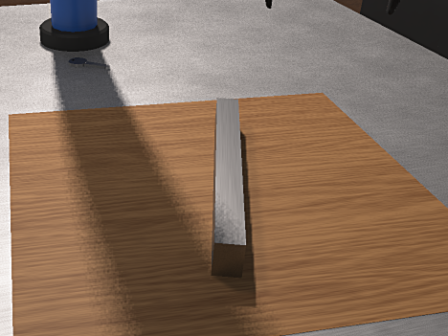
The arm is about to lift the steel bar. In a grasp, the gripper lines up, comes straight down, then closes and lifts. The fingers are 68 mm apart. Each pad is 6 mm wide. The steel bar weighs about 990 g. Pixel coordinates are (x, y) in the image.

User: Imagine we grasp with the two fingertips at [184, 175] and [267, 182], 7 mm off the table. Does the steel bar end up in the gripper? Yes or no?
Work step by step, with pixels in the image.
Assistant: Way in: clear.
The fingers overlap it by 21 mm from their tips.
Width at the pads: 20 mm
Once gripped, the pads press on it head-on.
Weight: about 990 g
Center of mass: [227, 171], 1 mm horizontally from the middle of where it's gripped
The pads can hold that.
Answer: Yes
